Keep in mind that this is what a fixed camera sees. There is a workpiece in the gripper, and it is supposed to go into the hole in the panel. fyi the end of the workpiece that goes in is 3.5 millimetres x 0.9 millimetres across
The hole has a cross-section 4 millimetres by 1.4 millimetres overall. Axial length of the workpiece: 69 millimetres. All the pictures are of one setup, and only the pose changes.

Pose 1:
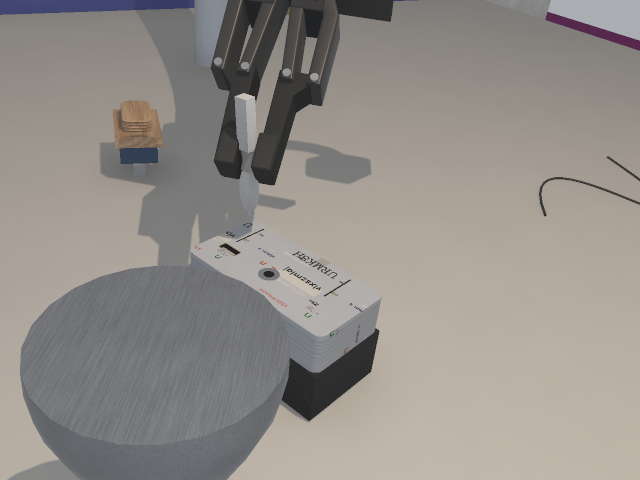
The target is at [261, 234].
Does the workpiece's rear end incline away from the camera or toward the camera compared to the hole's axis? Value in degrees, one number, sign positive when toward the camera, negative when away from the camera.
0
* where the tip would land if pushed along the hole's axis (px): [249, 240]

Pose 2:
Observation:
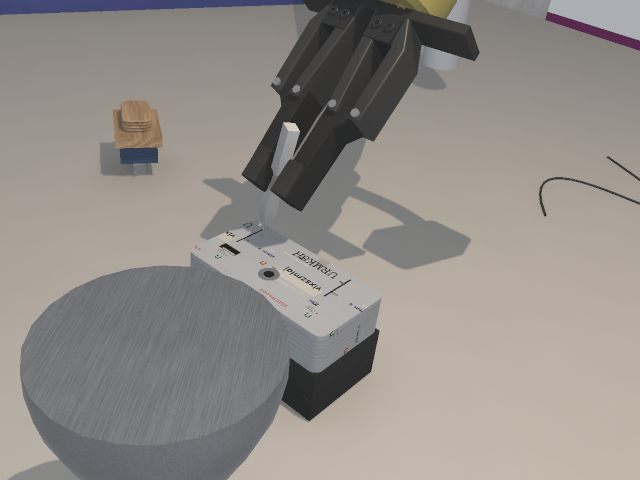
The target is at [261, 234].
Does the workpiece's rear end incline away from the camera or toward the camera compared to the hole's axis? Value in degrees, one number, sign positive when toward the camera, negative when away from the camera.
8
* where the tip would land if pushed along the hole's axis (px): [262, 234]

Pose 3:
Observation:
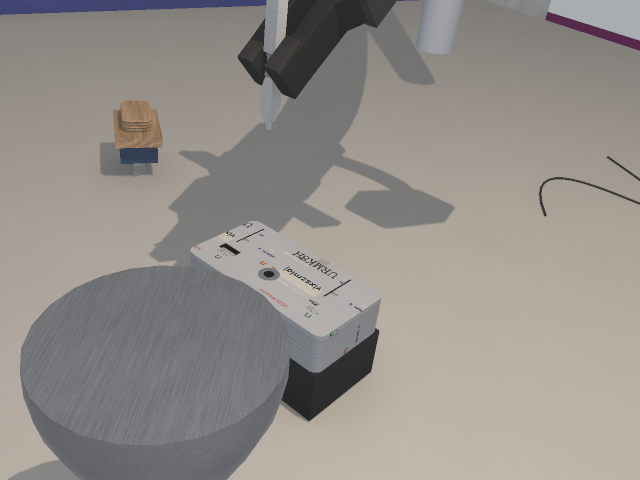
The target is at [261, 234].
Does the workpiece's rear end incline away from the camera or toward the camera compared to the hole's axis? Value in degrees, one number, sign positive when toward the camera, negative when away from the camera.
0
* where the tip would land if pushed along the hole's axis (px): [261, 234]

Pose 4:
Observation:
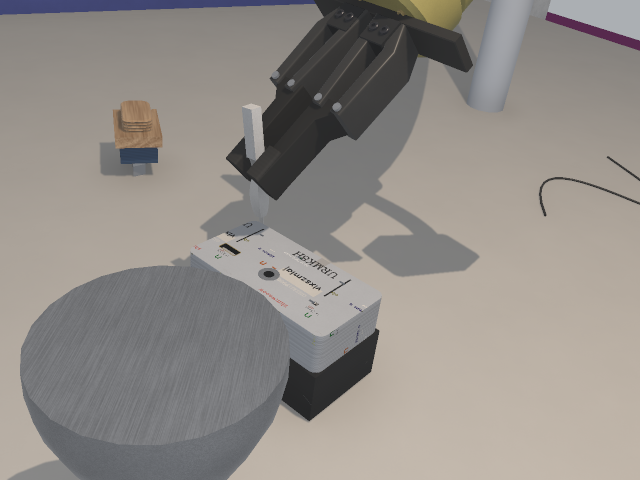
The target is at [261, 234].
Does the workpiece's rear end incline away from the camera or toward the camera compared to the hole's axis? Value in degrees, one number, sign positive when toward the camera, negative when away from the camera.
-2
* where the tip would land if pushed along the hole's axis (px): [260, 233]

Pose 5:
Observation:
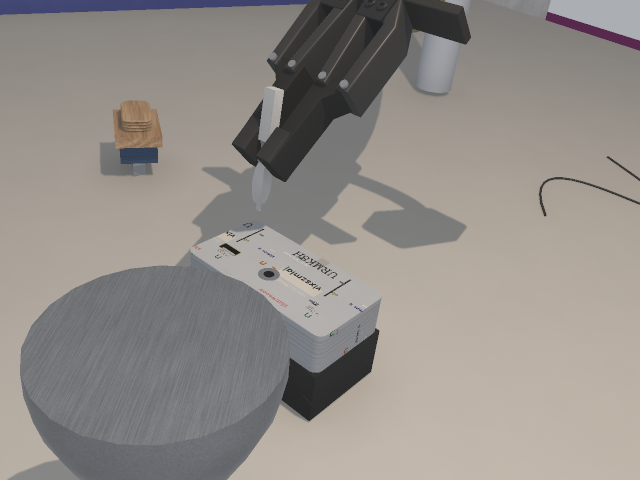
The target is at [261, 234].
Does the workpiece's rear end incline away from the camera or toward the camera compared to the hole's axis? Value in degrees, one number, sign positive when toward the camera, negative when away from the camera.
-8
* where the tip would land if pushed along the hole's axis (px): [256, 234]

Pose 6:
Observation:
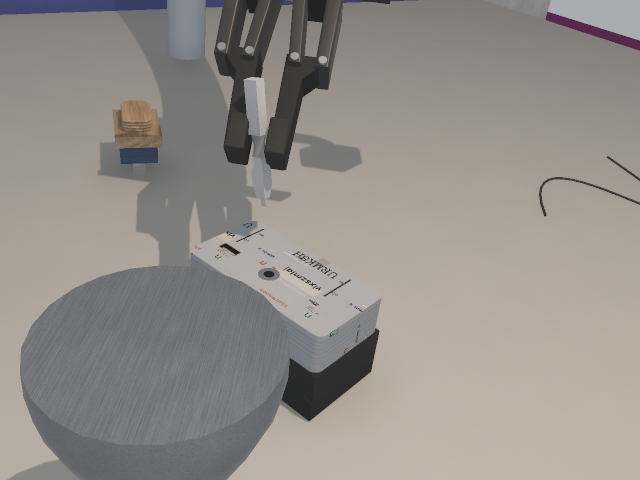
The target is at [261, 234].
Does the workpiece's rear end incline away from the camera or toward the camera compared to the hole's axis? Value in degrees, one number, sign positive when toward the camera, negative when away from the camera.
-7
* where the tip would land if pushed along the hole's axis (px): [261, 243]

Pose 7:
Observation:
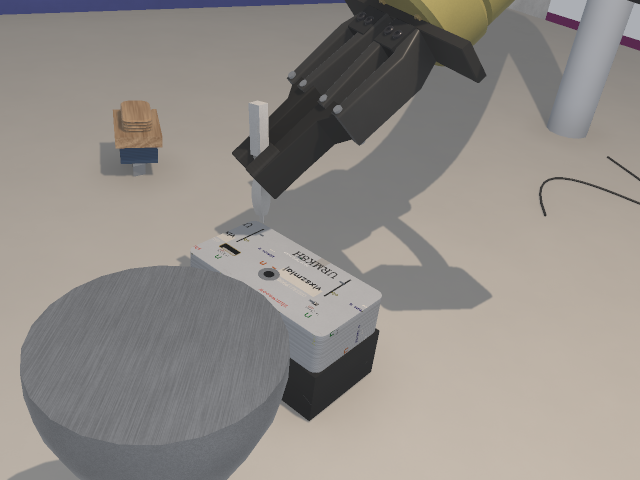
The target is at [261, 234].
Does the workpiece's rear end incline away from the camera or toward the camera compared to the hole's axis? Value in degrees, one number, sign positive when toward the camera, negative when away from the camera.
-6
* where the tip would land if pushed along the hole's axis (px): [261, 234]

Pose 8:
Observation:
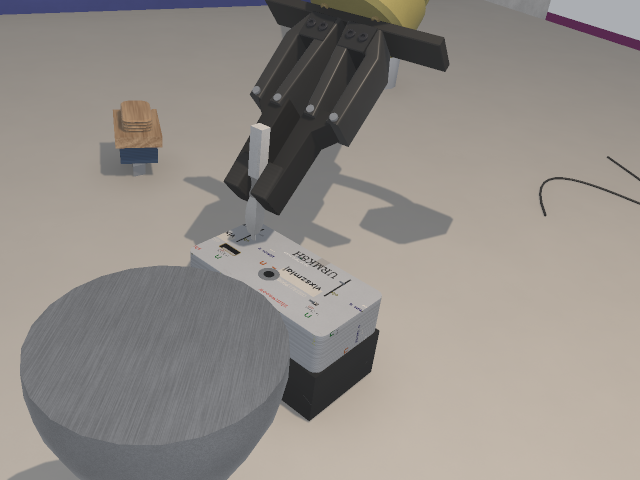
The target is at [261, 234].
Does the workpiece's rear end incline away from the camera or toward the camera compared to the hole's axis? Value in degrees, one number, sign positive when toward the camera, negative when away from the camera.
0
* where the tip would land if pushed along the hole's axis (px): [253, 239]
